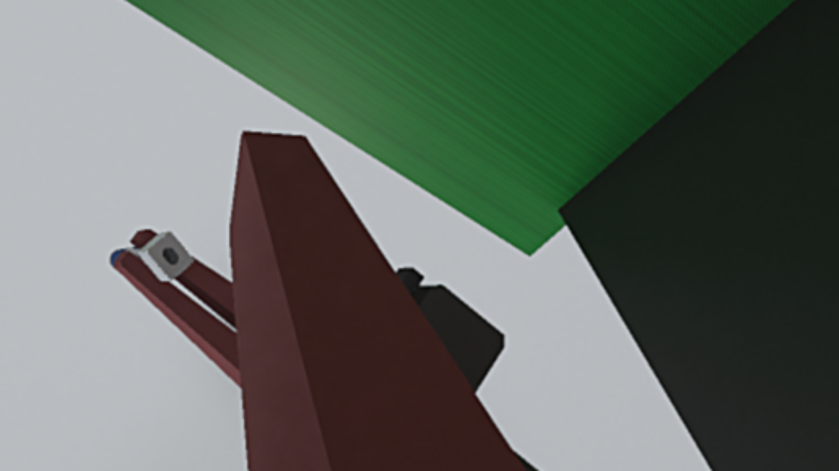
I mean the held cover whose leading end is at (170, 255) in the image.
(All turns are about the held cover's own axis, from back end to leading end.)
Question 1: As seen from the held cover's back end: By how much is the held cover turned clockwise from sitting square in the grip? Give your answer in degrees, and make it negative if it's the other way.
-12
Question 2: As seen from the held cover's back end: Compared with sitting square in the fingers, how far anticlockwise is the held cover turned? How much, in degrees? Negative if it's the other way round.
12
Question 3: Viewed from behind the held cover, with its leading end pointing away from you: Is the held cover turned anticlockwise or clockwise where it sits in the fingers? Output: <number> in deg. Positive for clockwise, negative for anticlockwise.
-12
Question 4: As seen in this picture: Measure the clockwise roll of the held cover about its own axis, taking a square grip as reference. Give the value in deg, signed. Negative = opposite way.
12
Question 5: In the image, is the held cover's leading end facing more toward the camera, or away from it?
Toward
